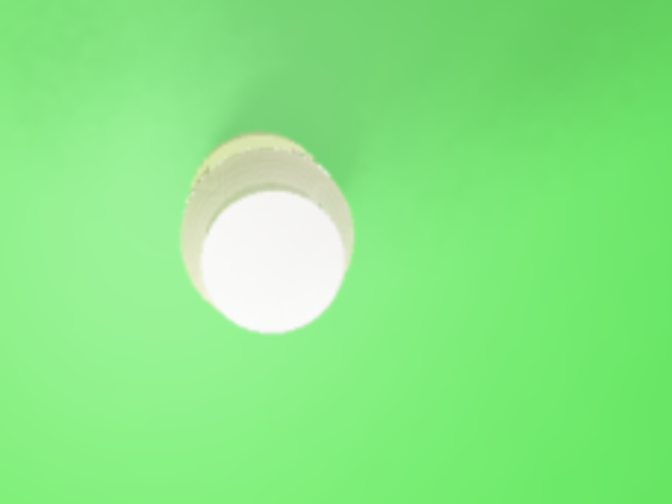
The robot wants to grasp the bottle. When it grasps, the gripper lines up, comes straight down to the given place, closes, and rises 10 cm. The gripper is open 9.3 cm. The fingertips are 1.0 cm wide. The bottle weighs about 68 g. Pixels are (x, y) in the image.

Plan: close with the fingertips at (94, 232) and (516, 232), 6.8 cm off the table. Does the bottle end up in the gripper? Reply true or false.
true
